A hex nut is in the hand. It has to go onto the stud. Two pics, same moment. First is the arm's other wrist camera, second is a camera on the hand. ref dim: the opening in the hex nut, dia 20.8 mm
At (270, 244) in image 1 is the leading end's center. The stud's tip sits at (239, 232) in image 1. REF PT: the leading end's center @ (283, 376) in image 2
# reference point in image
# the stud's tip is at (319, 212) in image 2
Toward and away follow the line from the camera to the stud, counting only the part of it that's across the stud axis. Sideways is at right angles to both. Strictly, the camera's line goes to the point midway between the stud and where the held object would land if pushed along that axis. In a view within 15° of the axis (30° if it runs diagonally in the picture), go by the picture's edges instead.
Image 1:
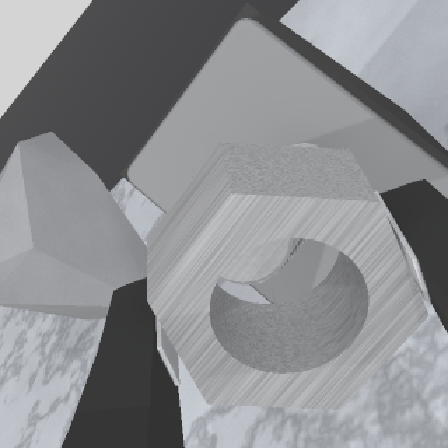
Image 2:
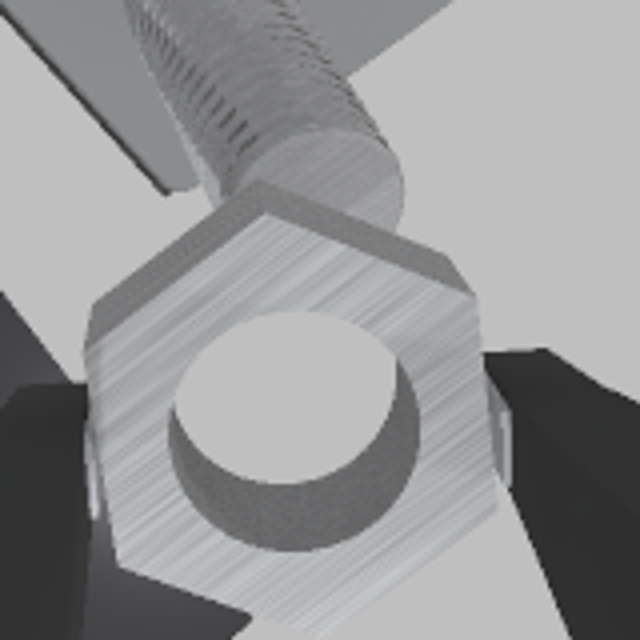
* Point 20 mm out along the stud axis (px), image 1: (211, 255)
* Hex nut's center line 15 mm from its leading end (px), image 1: (286, 299)
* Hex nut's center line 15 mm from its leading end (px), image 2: (293, 426)
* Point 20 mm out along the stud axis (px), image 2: (380, 324)
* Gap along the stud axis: 25.3 mm
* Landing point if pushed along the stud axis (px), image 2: (214, 227)
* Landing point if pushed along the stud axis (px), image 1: (298, 216)

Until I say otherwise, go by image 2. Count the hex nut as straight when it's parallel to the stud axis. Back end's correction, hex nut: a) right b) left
a

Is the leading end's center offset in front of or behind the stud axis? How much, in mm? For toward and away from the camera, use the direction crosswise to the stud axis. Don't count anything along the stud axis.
In front, 4.3 mm

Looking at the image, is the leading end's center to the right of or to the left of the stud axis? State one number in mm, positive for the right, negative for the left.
-10.3

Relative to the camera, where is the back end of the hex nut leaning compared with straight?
Toward the camera

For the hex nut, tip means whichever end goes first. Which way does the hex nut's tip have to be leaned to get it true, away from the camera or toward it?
Toward

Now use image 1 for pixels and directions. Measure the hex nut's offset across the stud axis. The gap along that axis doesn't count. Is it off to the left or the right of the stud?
right

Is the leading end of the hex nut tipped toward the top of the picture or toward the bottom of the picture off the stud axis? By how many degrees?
Up, 17 deg
